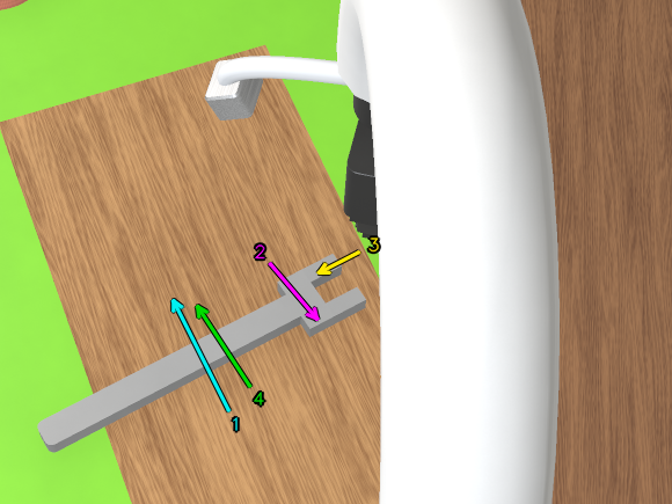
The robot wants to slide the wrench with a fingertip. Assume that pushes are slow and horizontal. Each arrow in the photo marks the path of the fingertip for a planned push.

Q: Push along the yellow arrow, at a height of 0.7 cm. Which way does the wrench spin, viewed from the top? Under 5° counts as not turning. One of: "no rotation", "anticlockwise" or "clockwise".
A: no rotation
